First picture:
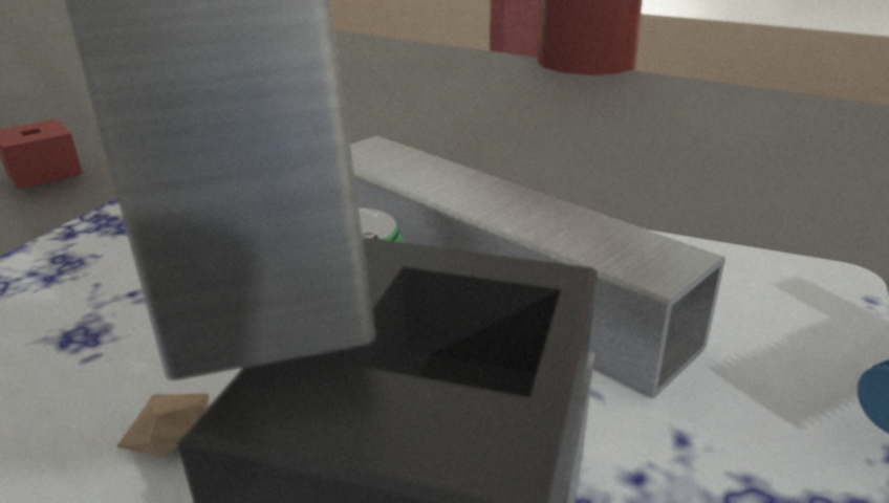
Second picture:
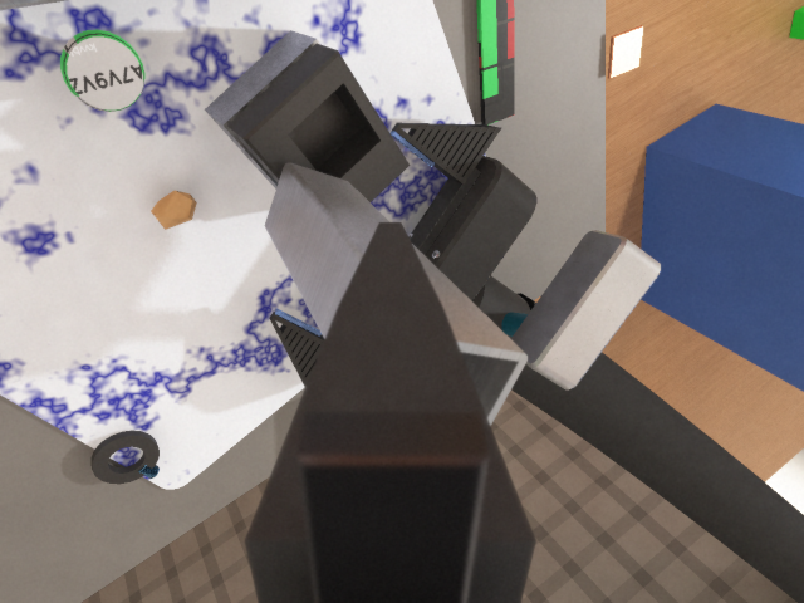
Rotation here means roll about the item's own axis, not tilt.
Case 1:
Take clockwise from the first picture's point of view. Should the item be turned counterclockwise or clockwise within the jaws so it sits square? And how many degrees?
Counterclockwise, 24°
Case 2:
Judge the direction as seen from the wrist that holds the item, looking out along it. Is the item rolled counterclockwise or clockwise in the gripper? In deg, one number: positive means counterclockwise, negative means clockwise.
-24
